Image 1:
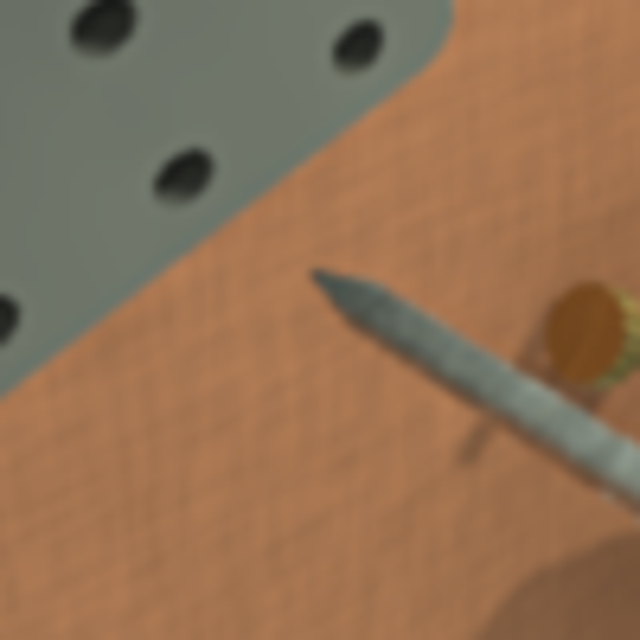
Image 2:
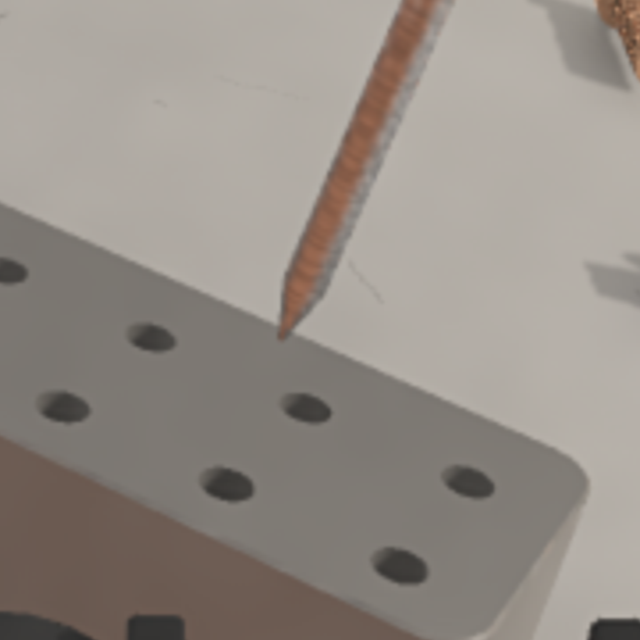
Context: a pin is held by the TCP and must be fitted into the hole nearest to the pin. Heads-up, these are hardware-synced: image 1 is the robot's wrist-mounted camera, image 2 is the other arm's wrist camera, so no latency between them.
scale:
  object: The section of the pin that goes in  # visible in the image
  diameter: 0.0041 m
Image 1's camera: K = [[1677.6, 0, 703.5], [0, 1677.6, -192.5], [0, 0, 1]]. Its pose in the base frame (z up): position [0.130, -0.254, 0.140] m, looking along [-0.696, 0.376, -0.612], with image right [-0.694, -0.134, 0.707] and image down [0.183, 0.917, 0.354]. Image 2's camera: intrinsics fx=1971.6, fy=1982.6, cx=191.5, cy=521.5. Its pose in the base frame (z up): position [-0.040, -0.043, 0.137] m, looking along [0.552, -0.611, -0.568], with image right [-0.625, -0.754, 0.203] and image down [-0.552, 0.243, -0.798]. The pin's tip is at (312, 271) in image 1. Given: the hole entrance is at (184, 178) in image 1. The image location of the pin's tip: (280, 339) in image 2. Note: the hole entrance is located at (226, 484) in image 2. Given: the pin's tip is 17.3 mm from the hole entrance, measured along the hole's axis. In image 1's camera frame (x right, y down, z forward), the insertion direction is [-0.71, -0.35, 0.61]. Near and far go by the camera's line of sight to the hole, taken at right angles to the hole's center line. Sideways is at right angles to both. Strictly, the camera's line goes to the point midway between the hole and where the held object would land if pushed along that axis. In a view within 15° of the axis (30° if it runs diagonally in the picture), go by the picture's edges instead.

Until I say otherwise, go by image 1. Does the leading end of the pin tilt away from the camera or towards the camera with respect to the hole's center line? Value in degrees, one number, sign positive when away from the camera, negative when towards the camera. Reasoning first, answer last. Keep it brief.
If it were straight, the pin would be seen about 50° from end-on
It's seen about 53° from end-on
Its tail end leans 53 - 50 = 3° away from the camera, so its leading end points towards the camera
Answer: -3
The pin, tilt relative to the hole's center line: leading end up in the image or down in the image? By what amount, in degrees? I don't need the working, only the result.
down, 7°
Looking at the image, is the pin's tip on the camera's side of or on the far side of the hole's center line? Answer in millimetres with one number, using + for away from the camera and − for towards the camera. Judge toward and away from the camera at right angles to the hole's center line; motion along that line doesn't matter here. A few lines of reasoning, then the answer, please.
Image 1: leading end at (312, 271), hole at (184, 178)
Image 2: leading end at (280, 339), hole at (226, 484)
Let g be the gap along the axis, d the offset away from image 1's camera, and s the offset downward in image 1
s ≈ -1.5 mm
In image 1 it looks 12.6 mm out along the axis: 0.71 g + 0.7 d = 12.6
In image 2 it looks 14.1 mm out along the axis: 0.84 g - 0.55 d + 0.05 s = 14.1
Solving: g = 17.2 mm, d = 0.5 mm
Answer: 0.5
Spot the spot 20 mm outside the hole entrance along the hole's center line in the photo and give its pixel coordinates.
(315, 302)
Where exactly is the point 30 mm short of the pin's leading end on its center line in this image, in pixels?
(596, 455)
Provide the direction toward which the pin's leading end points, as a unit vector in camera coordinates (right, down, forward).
[-0.79, -0.28, 0.54]
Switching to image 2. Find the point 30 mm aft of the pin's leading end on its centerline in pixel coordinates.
(404, 54)
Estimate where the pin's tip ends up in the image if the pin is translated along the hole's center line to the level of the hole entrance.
(240, 491)
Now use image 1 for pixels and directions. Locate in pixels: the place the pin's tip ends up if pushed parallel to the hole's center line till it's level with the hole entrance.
(199, 167)
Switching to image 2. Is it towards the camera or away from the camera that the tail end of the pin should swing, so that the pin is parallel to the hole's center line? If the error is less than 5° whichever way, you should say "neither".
neither
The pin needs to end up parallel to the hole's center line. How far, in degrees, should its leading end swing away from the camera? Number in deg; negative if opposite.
-3
